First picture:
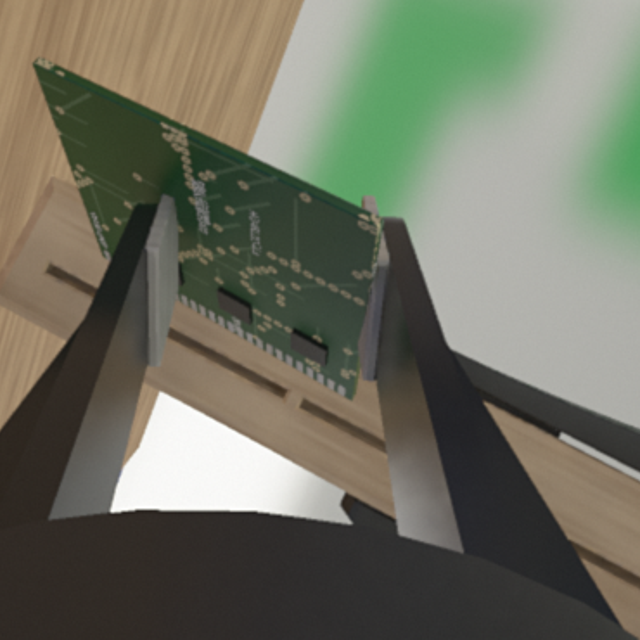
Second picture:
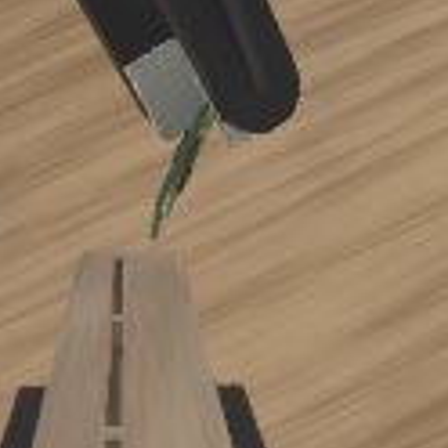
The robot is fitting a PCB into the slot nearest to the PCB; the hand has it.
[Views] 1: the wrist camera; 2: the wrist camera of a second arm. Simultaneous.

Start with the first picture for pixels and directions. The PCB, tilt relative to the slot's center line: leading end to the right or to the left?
right
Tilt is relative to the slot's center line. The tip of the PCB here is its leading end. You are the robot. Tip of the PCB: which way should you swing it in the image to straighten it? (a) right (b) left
b
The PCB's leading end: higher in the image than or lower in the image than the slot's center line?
higher
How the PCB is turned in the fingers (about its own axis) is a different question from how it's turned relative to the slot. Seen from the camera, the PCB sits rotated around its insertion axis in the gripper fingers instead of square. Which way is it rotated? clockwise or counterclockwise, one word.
clockwise
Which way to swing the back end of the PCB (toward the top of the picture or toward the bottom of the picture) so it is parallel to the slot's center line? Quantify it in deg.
down, 32°
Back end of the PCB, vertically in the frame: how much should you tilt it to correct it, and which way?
32°, down
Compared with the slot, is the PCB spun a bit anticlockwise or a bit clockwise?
clockwise
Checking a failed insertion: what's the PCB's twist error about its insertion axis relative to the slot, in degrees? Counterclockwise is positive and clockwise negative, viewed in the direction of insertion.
-5°
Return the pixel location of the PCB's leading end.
[220, 321]
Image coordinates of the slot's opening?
[165, 330]
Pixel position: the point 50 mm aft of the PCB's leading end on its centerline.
[193, 151]
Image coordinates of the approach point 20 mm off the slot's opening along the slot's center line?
[155, 345]
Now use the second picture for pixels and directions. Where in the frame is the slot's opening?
[118, 280]
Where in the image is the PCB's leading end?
[156, 222]
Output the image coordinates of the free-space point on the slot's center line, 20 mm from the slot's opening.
[117, 195]
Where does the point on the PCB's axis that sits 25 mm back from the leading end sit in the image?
[204, 123]
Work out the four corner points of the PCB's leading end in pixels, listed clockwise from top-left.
[156, 198], [163, 202], [155, 240], [150, 237]
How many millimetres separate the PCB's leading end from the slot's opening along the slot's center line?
15 mm
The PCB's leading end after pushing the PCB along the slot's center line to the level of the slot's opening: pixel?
[156, 289]
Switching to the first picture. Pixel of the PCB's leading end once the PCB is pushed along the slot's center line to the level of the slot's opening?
[221, 312]
